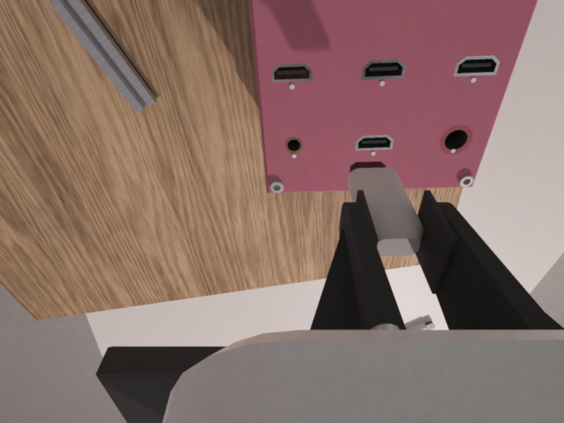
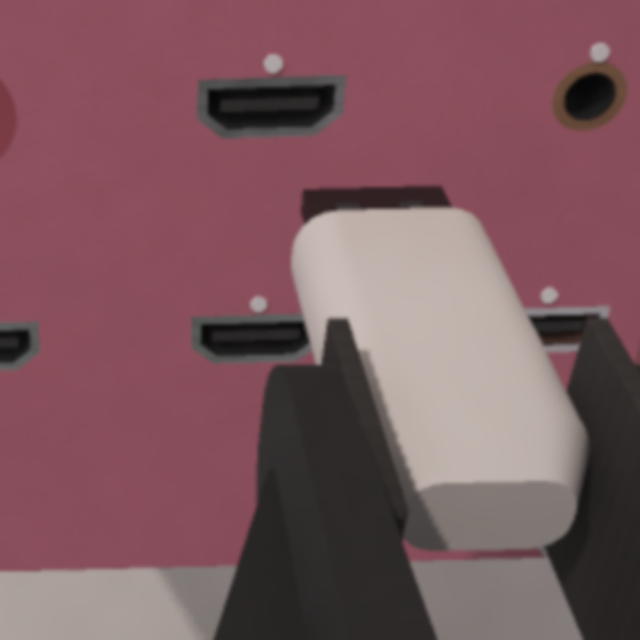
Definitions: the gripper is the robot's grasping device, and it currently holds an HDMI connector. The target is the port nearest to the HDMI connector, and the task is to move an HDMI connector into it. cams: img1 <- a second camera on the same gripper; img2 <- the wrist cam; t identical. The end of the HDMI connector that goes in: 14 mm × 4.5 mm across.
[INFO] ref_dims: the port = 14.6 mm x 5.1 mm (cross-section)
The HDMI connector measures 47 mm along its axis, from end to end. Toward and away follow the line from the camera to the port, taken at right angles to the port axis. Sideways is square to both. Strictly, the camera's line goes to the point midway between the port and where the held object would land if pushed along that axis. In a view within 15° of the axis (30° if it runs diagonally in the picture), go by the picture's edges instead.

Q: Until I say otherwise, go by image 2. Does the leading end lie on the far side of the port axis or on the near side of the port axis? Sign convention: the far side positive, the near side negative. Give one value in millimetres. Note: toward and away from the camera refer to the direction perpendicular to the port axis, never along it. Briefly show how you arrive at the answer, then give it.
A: Image 2: leading end at [369, 205], port at [270, 107]
Image 1: leading end at [367, 166], port at [374, 142]
Let g be the gap along the axis, d the offset away from image 2's camera, and s the offset to the right in image 2
s ≈ 6.3 mm
In image 2 it looks 12.6 mm out along the axis: 0.42 g + 0.91 d - 0.04 s = 12.6
In image 1 it looks 7.4 mm out along the axis: 0.5 g - 0.86 d - 0.07 s = 7.4
Solving: g = 22.3 mm, d = 3.8 mm
So: 3.8
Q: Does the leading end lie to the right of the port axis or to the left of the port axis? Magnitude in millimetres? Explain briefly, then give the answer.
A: Leading end at [369, 205], port at [270, 107]
Gap along the axis ≈ 22.4 mm
Pushed straight in, it lands at [333, 115]
Its miss has a component of 56.6 px right
Scale that way ≈ 8.92 px/mm
Offset = 56.6 / 8.92 = 6.3 mm
So: right, 6.3 mm
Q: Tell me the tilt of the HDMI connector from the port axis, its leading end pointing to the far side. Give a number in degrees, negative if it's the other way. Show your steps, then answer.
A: If it were straight, the HDMI connector would be seen about 30° from end-on
It's seen about 31° from end-on
Its back end leans 31 - 30 = 1° to the far side, so its leading end points to the near side
So: -1
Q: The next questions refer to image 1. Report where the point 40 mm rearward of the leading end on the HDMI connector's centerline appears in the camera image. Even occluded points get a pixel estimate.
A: [391, 231]
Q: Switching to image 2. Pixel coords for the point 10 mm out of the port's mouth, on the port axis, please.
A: [282, 144]
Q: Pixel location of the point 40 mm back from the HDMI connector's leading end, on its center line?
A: [463, 453]
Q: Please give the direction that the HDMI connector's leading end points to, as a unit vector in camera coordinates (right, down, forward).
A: [0.00, -0.60, 0.80]
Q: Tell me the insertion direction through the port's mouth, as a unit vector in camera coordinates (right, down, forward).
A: [0.00, -0.59, 0.81]
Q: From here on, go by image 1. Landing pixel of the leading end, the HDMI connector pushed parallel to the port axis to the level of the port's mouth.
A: [358, 140]
